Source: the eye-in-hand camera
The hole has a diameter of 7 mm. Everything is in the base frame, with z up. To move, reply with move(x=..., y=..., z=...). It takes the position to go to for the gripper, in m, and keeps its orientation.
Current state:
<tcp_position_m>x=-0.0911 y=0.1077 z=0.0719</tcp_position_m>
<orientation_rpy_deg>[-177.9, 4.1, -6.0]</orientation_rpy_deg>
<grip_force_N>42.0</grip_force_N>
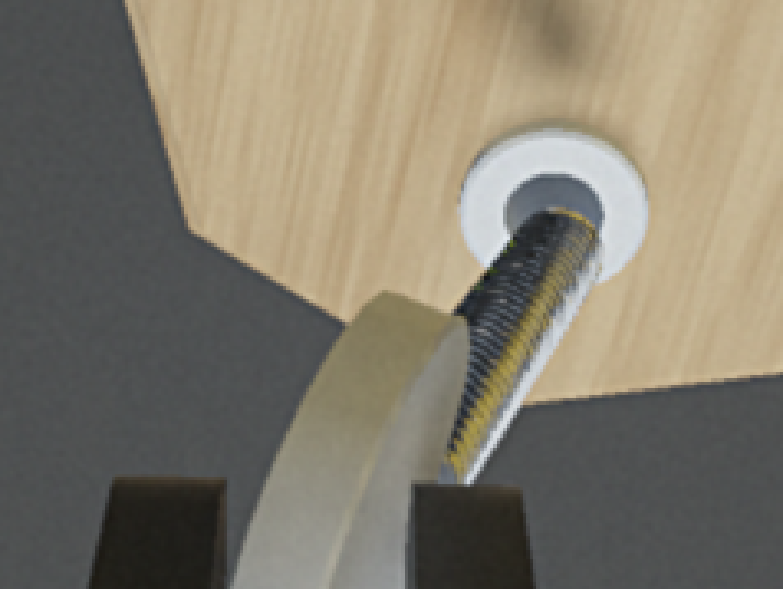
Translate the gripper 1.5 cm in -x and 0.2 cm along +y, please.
move(x=-0.1061, y=0.1097, z=0.0719)
